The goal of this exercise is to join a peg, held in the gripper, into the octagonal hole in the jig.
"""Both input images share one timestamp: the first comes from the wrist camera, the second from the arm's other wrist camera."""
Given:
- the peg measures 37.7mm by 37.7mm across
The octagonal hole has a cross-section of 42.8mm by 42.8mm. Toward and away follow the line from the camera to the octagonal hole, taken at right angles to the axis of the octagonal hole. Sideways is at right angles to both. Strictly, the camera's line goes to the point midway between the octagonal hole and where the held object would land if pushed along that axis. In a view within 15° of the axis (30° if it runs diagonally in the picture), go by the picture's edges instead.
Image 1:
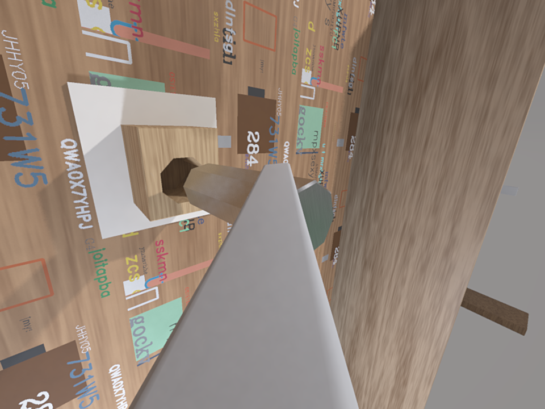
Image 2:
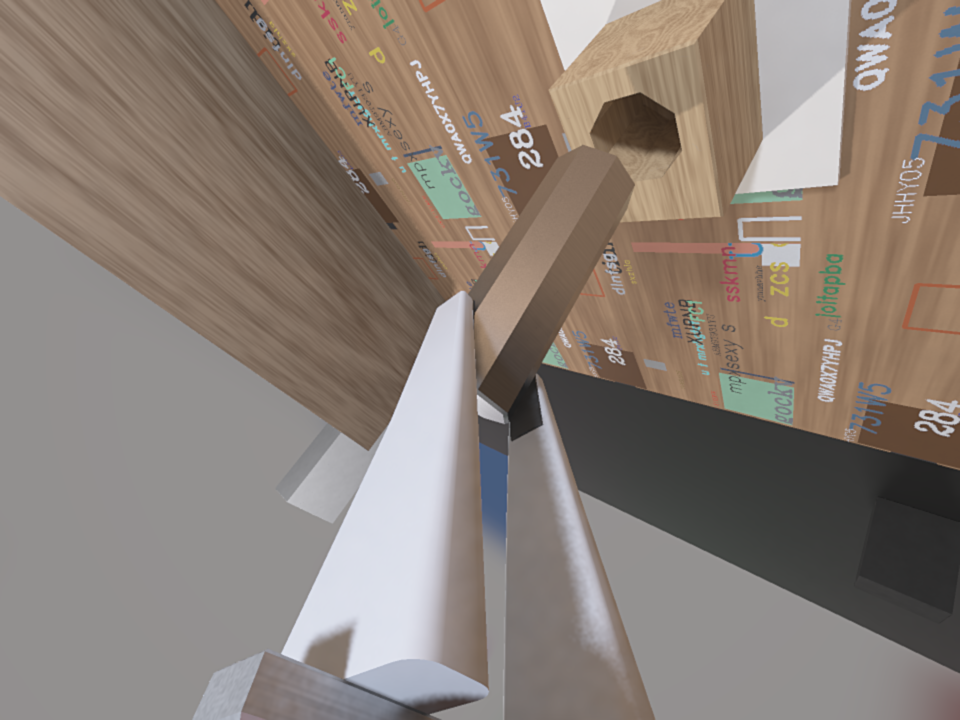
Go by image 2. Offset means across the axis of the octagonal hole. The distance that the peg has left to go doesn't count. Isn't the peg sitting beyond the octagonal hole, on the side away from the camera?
Yes

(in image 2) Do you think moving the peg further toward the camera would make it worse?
No

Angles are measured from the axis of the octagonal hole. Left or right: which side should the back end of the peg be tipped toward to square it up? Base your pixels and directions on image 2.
Left

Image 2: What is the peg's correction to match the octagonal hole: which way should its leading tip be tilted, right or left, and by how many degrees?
Right, 3 degrees

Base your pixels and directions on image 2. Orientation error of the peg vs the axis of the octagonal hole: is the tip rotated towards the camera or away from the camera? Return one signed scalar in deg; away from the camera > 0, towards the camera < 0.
-3

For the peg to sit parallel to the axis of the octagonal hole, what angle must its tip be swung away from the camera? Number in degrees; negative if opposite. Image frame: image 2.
+3
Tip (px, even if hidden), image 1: (206, 186)
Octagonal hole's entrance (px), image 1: (185, 180)
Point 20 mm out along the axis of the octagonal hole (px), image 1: (194, 184)
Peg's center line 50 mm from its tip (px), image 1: (237, 196)
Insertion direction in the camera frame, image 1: [-0.66, -0.26, 0.70]
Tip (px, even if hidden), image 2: (593, 182)
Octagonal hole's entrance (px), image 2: (633, 141)
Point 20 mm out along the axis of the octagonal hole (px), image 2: (616, 167)
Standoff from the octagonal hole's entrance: 30.3 mm
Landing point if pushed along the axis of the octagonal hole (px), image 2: (621, 143)
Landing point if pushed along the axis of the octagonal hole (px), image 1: (192, 179)
